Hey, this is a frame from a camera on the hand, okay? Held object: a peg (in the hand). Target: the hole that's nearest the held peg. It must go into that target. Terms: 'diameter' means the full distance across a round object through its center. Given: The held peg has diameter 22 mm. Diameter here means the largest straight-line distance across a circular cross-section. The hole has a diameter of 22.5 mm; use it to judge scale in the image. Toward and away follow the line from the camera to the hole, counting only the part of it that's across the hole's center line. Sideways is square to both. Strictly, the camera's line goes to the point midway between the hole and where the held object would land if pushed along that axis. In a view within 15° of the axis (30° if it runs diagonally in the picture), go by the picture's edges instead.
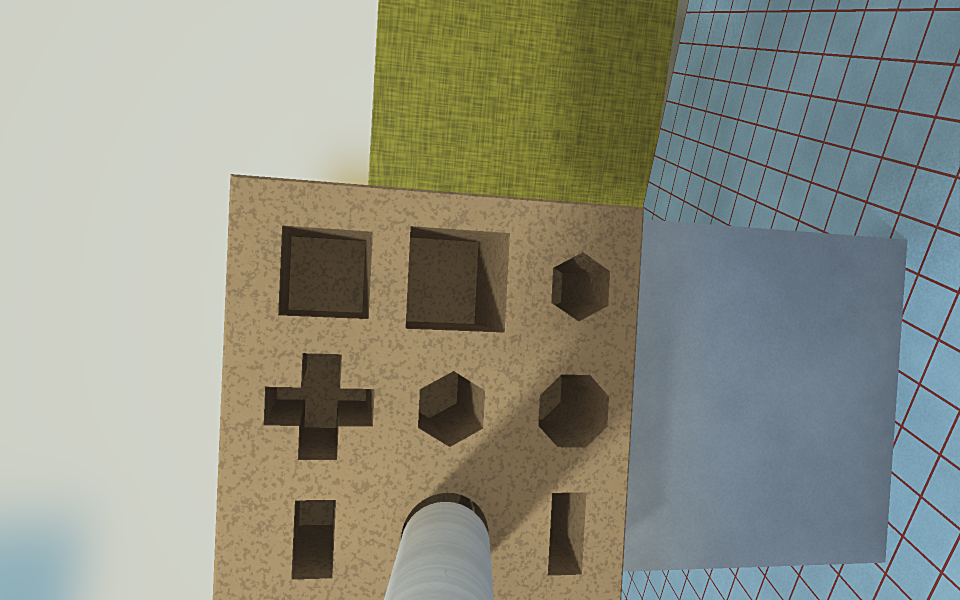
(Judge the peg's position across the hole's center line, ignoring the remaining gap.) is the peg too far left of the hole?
yes
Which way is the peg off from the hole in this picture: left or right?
left
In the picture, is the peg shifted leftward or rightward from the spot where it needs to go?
It's shifted leftward.
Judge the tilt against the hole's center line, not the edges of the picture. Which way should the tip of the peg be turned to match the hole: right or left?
Left
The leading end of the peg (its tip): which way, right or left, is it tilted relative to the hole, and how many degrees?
Right, 10°
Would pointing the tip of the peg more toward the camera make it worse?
No
